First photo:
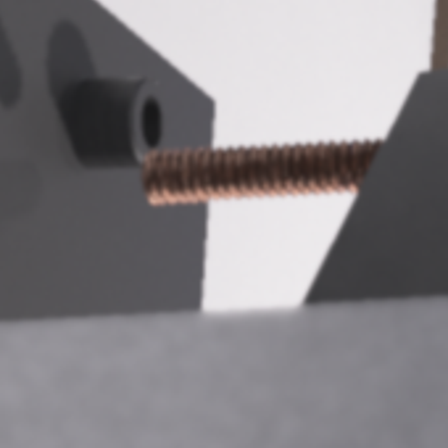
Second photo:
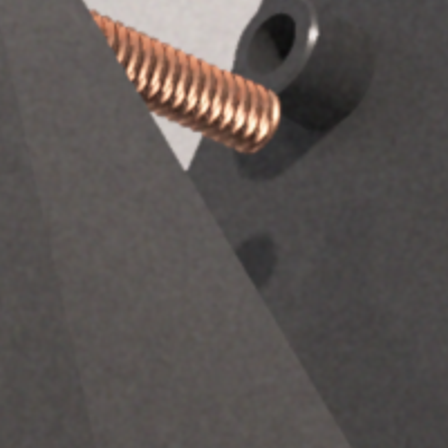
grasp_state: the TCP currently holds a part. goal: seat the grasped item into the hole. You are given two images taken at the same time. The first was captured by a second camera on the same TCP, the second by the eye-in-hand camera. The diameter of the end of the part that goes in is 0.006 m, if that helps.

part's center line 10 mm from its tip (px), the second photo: (166, 81)
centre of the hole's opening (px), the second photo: (271, 44)
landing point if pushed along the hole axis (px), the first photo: (116, 178)
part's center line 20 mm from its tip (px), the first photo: (330, 167)

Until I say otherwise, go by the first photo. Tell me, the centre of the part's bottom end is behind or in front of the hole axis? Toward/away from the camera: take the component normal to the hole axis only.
in front

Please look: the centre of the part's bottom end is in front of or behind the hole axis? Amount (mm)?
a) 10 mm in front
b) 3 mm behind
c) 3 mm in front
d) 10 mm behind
a

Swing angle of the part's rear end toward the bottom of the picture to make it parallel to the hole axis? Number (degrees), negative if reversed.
2
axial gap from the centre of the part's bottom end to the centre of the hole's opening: 4 mm
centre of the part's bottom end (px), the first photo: (152, 177)
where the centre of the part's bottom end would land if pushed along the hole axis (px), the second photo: (293, 140)
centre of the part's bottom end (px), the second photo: (258, 122)
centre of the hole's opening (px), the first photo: (152, 122)

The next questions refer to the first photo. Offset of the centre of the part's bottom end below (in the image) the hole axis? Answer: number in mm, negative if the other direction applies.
6

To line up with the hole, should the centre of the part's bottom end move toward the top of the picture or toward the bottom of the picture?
up

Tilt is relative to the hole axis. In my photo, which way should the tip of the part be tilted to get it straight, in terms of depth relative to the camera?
Toward the camera

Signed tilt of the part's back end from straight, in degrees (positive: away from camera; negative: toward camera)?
-3°
